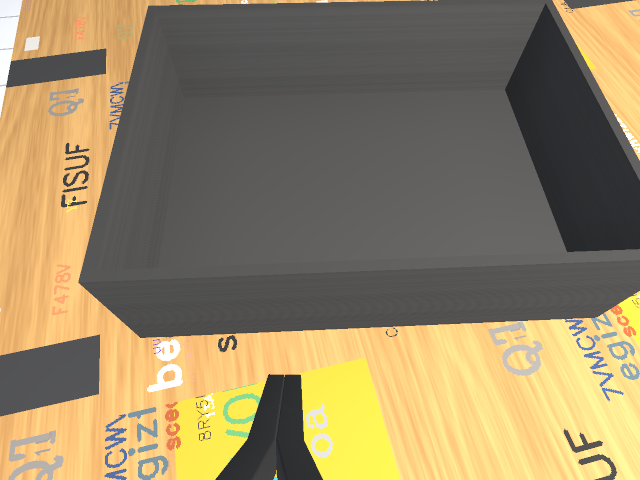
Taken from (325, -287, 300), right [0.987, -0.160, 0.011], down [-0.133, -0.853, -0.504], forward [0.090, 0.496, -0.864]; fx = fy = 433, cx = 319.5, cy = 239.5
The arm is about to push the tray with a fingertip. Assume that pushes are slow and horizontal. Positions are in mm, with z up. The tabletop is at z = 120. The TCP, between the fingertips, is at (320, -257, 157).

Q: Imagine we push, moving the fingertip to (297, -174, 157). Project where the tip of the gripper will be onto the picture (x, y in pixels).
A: (206, 189)

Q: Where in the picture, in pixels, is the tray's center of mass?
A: (360, 167)

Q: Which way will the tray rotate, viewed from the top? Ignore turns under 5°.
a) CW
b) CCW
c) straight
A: a

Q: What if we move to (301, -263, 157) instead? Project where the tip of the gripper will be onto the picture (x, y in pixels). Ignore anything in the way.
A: (227, 416)

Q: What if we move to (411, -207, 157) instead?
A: (500, 221)
